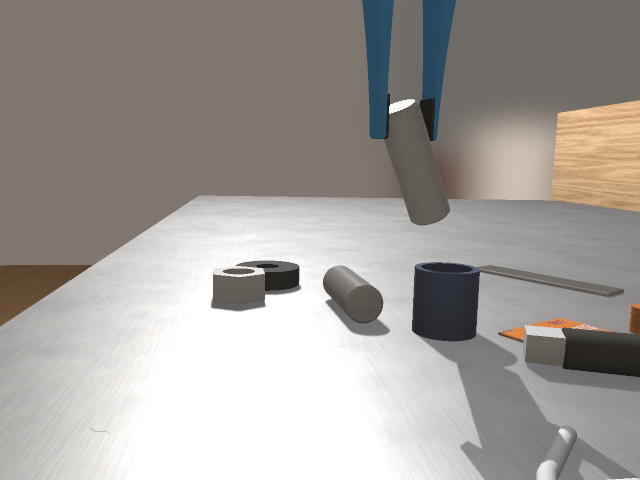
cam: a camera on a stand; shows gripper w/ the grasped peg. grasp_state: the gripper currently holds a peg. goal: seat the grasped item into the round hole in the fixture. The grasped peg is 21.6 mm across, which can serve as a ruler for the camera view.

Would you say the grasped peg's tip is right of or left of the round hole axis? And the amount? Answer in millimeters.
left, 9.6 mm
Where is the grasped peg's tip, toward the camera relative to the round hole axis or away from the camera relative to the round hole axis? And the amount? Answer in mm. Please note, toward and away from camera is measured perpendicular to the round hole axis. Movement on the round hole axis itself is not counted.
Hard to tell from this view: probably between 7.0 mm away and 19.0 mm away. I'd look again from closer, or from another side.
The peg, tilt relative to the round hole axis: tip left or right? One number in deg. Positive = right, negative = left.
17.7
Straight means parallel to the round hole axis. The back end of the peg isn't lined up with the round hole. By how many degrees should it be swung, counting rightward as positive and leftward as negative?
+17.7°
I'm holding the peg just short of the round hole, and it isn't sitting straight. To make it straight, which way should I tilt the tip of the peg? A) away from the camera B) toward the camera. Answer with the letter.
B
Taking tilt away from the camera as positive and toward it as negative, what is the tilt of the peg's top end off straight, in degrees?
-20.4°
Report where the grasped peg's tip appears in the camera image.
(430, 216)
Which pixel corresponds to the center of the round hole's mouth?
(447, 267)
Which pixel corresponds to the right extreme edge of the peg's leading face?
(448, 212)
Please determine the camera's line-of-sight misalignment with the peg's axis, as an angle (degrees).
66.1°
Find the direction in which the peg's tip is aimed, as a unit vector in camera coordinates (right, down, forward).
[0.35, 0.86, 0.38]
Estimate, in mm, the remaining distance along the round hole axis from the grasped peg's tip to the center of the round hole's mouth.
25.5 mm
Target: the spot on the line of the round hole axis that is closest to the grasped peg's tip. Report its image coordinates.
(449, 218)
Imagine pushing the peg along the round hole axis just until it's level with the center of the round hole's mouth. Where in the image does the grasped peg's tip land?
(428, 263)
